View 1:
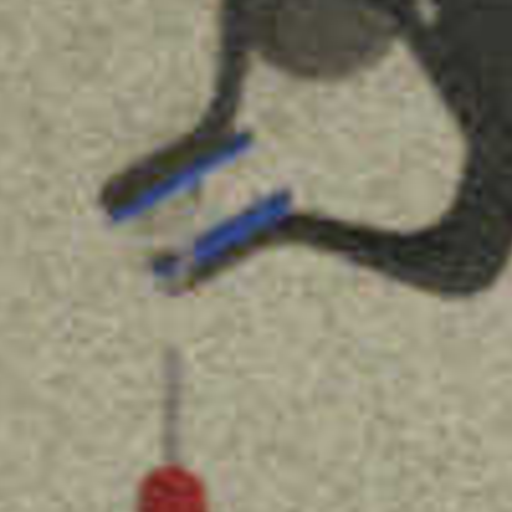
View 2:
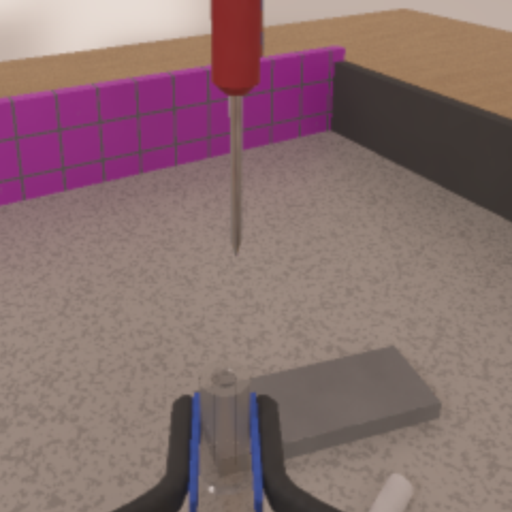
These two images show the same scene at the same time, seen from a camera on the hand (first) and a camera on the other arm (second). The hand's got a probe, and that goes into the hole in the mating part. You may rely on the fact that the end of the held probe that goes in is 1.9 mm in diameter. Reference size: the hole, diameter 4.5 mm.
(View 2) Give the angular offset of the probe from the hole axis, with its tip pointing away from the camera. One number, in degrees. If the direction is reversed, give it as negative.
0

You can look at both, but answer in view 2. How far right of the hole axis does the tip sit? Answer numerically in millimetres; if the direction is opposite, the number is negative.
2.2

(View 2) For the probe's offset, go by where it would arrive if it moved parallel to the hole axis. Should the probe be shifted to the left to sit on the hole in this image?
Yes

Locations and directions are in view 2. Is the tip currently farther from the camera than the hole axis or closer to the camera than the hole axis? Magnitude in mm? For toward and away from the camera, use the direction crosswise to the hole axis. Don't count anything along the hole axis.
closer, 3.1 mm
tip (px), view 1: [171, 343]
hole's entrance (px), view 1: [161, 262]
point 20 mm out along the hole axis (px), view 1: [160, 335]
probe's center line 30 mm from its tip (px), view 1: [171, 491]
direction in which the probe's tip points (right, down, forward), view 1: [0.01, -0.34, 0.94]
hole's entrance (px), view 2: [224, 377]
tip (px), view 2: [236, 256]
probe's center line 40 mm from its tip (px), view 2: [235, 22]
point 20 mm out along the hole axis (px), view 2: [223, 285]
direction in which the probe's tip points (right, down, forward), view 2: [0.01, 0.95, 0.32]
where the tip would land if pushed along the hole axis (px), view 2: [236, 389]
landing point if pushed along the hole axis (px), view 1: [171, 240]
